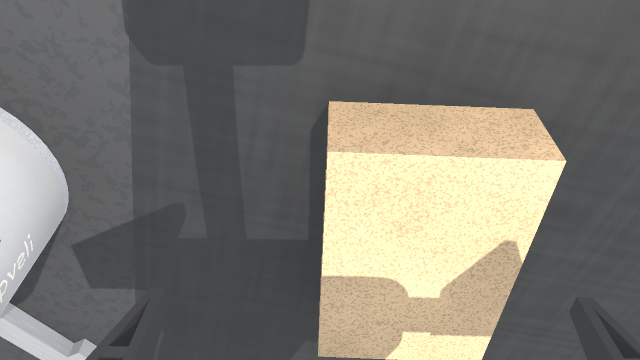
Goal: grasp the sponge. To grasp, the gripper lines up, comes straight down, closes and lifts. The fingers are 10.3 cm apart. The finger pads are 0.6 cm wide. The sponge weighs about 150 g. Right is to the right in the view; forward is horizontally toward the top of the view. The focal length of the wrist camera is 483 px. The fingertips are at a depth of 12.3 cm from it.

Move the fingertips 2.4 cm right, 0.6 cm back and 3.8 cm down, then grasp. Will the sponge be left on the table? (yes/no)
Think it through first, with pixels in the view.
Open fingertips: (276, 215) and (598, 221)
Their height above the table: 2.3 cm
Way in: clear.
The fingers overlap it by 0.5 cm from their tips.
Width at the pads: 6.5 cm
Once gripped, the pads press on it head-on.
Weight: about 150 g
Center of mass: (413, 247), 2.2 cm horizontally from the middle of where it's gripped
The pads can hold that.
Answer: no

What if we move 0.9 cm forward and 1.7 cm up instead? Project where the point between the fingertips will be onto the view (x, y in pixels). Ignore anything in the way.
(374, 338)

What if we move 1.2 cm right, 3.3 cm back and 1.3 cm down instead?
(398, 334)

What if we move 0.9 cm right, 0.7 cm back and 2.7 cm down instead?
(391, 242)

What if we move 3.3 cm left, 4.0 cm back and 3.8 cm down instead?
(267, 280)

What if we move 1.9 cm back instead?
(363, 342)

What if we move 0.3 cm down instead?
(367, 291)

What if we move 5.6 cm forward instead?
(386, 106)
